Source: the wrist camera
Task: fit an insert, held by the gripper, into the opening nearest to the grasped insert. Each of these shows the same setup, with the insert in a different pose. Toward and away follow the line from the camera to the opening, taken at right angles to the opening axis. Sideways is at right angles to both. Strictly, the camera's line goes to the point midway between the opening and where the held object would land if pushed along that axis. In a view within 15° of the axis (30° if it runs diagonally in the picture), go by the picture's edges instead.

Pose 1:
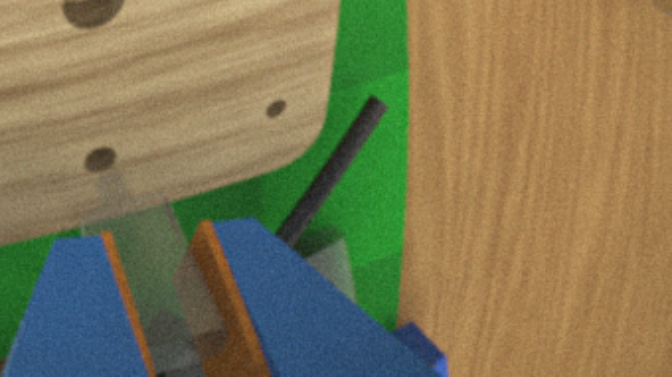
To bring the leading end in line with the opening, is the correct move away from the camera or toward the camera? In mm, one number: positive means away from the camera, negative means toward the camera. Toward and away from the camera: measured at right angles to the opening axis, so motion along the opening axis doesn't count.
0
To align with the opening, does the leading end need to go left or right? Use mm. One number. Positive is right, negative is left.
0
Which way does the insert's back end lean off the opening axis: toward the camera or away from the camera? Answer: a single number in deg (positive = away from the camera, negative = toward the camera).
0

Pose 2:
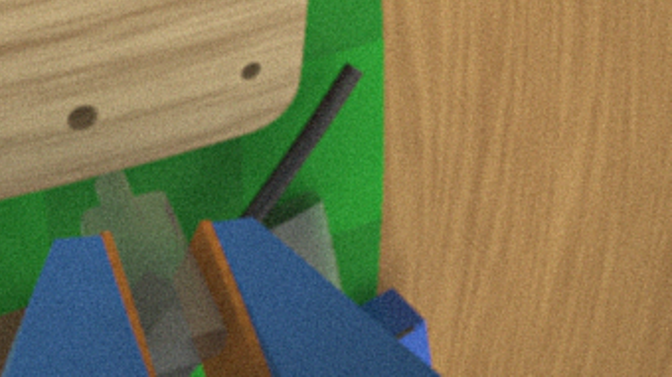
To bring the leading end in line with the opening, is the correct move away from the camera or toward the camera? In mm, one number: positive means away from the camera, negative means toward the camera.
0
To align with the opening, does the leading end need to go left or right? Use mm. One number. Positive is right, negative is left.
0
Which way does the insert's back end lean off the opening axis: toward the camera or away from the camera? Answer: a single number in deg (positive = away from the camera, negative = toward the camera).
0

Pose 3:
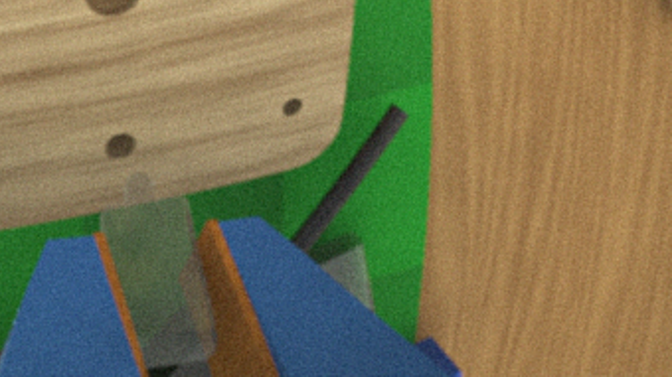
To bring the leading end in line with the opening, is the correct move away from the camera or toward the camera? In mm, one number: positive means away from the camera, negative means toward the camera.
2
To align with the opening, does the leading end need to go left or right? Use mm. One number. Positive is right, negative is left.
-1
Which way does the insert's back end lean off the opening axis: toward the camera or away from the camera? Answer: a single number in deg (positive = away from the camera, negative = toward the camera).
-4

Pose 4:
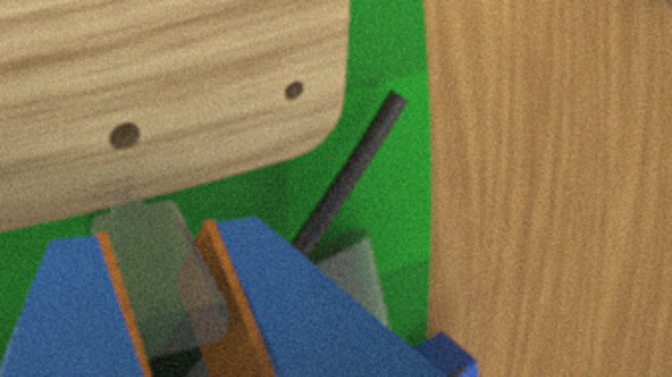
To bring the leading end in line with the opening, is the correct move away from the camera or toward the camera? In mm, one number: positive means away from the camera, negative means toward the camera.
-3
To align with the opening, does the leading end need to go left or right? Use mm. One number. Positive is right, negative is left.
4
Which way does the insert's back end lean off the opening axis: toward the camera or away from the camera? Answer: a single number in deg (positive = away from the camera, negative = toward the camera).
-9

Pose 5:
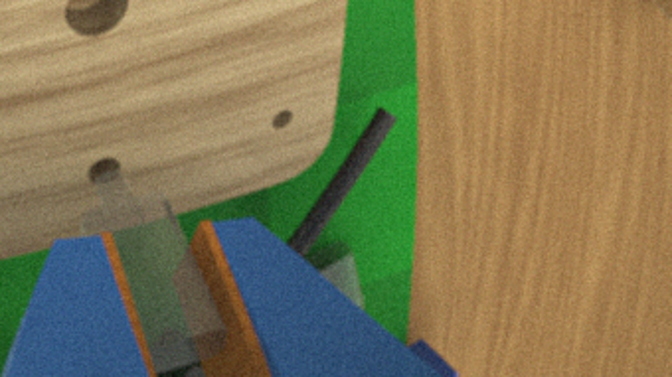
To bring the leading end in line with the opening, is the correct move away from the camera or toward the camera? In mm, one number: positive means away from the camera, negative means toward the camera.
0
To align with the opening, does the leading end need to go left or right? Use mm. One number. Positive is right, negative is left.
0
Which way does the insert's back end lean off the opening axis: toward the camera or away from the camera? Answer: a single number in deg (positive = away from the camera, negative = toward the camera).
2

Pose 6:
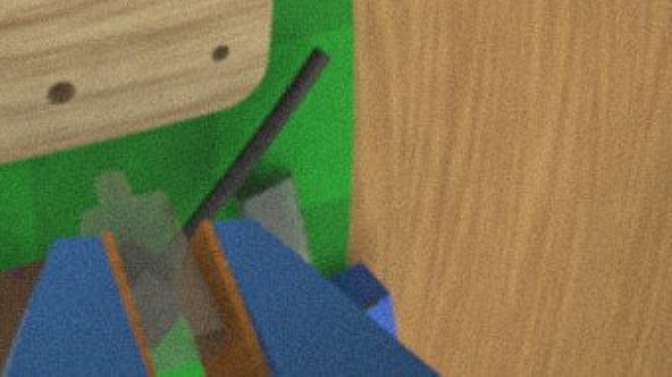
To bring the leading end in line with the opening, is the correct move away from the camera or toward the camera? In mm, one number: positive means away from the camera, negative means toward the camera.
5
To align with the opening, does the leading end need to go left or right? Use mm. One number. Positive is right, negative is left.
-2
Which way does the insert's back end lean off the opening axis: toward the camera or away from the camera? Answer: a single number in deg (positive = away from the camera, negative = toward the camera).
-1

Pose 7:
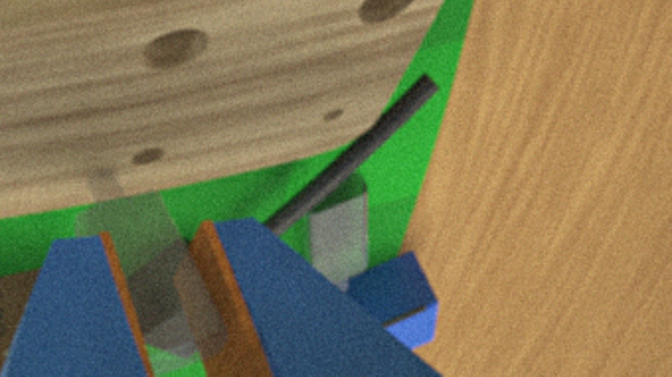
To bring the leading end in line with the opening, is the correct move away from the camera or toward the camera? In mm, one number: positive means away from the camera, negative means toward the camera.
-2
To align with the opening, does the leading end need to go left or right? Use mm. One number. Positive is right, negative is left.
7
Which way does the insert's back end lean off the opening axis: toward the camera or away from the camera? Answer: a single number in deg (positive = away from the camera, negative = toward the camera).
-16

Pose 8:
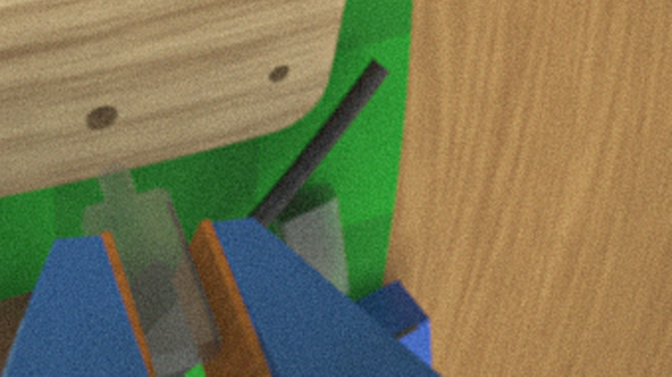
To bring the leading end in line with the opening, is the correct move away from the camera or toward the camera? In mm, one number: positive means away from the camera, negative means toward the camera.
-3
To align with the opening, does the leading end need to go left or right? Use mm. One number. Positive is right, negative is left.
1
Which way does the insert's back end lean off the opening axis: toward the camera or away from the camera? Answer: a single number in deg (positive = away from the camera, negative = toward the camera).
0
